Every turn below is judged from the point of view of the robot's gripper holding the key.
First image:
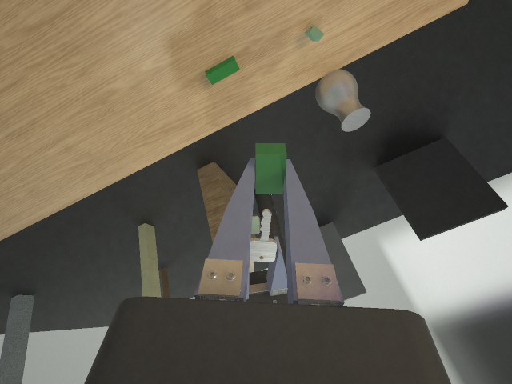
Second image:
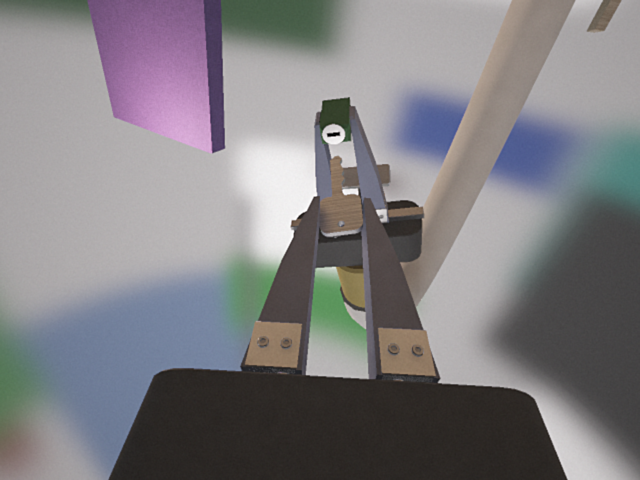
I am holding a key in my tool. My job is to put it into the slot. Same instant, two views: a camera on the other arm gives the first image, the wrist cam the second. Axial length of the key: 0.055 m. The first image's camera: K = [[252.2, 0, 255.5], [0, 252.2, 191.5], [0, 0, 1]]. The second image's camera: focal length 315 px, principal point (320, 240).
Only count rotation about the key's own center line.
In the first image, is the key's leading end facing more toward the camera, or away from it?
toward
